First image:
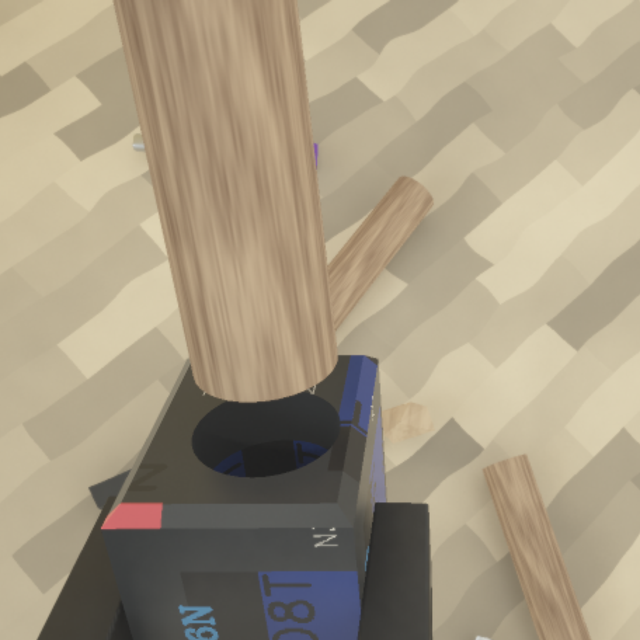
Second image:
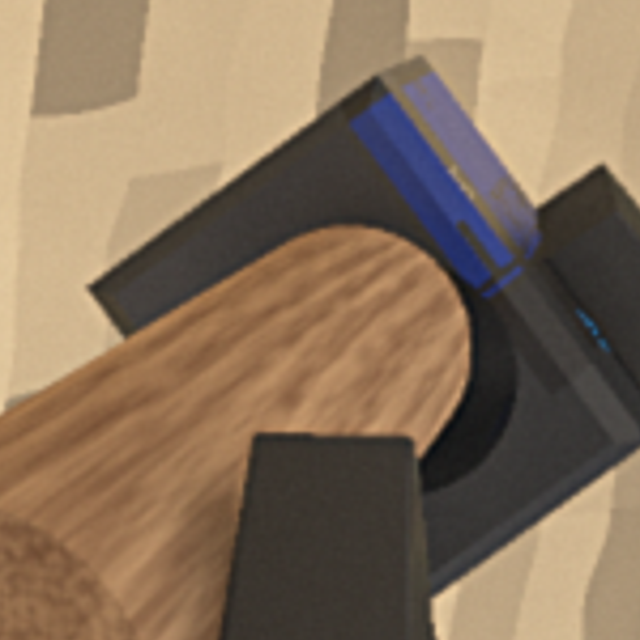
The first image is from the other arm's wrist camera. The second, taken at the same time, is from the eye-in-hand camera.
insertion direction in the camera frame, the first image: [0.00, 0.86, 0.51]
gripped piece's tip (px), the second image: (349, 347)
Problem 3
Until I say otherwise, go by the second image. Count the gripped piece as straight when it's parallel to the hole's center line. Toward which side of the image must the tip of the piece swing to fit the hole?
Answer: Left
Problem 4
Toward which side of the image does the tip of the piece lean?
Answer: Right
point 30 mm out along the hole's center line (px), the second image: (352, 441)
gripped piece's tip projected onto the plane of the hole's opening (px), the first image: (273, 409)
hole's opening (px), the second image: (397, 377)
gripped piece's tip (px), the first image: (266, 362)
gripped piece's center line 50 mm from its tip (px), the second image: (224, 460)
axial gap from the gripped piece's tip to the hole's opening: 8.7 mm
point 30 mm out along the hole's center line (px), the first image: (240, 248)
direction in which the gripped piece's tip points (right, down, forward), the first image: [0.03, 0.87, 0.49]
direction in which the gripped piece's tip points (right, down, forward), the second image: [0.06, 0.00, 1.00]
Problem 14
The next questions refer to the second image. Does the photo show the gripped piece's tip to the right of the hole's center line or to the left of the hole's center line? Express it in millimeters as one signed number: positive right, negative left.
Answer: -3.2
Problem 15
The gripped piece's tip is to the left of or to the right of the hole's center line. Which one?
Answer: left
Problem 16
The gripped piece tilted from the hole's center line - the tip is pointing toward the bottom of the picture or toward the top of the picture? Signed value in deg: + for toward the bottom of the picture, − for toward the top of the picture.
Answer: 0
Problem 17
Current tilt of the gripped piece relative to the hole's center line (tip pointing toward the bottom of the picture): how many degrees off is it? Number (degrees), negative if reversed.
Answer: 0
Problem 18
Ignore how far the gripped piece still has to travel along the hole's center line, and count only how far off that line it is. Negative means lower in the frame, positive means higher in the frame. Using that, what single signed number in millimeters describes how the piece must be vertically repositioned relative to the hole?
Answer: -4.2 mm
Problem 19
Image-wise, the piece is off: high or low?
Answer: High
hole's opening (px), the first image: (267, 430)
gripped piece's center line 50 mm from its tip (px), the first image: (209, 13)
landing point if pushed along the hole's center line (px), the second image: (362, 331)
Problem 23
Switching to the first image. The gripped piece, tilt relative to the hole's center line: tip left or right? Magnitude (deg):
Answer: right, 1 degree
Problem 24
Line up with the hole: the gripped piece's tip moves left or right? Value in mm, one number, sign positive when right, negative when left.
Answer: -1.3
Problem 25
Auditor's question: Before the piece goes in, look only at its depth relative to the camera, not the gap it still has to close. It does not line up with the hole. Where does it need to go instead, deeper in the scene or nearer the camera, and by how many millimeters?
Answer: Nearer the camera, 5.1 mm
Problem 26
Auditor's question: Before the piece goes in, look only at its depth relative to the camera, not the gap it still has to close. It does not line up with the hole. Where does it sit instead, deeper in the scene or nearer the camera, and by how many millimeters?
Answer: Deeper in the scene, 5.1 mm
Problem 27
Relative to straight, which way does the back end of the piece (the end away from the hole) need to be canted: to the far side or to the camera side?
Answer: Camera side
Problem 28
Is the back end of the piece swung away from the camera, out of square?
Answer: Yes
